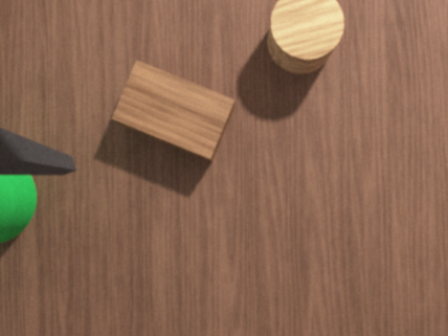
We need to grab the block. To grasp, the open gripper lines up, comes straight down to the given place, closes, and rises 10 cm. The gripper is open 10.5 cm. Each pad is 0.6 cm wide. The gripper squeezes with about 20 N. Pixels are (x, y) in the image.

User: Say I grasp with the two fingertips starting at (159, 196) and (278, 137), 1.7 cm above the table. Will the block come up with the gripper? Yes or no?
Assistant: No
